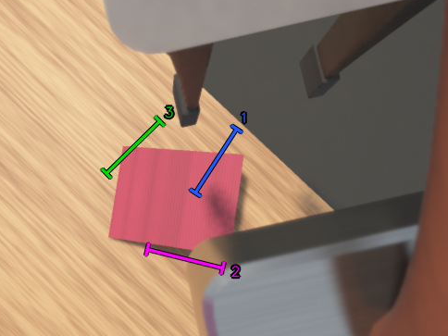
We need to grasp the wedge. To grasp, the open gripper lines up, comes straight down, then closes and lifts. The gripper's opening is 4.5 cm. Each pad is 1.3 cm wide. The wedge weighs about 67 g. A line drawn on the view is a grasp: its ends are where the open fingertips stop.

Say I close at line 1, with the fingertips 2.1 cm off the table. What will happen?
A finger hits the wedge on the way in.
